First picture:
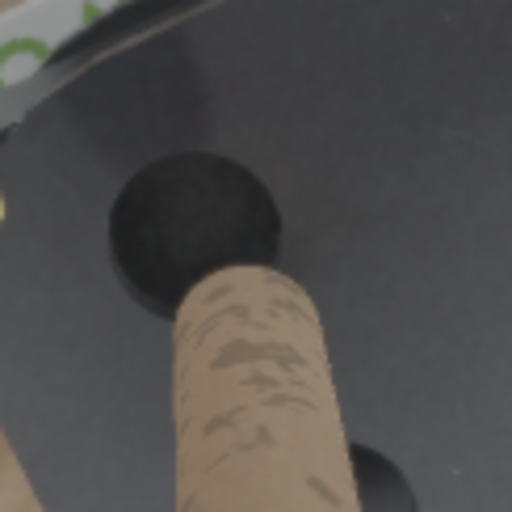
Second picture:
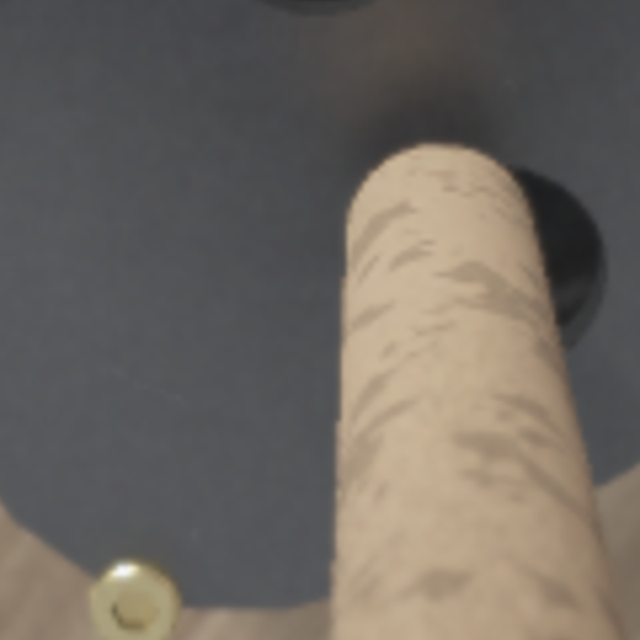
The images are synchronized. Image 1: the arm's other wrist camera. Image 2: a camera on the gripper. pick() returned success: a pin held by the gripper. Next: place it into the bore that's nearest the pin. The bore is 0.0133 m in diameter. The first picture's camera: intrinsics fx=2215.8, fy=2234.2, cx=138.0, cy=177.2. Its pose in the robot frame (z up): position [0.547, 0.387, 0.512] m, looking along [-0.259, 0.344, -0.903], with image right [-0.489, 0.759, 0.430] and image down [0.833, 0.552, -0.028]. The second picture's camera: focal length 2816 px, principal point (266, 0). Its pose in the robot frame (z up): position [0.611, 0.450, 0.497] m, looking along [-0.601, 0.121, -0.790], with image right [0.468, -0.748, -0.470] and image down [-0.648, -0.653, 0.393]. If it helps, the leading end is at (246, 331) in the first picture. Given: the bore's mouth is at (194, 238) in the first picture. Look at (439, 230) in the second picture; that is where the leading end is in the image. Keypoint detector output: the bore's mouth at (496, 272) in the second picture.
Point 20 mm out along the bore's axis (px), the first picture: (194, 310)
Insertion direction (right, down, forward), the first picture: [0.02, -0.21, 0.98]
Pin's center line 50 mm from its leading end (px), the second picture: (468, 543)
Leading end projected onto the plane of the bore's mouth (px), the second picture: (434, 193)
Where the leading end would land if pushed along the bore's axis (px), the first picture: (243, 302)
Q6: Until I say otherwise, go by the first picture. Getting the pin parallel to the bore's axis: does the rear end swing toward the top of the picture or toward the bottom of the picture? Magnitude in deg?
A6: Up, 3°
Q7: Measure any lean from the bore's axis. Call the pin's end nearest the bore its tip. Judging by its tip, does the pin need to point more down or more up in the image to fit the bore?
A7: down
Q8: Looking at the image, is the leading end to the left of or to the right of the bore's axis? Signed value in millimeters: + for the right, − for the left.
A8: 3.8
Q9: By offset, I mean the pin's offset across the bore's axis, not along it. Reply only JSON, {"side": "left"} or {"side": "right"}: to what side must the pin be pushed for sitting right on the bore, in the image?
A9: {"side": "left"}
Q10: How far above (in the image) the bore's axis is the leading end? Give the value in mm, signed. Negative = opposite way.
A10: -4.9
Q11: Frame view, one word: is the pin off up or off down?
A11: down
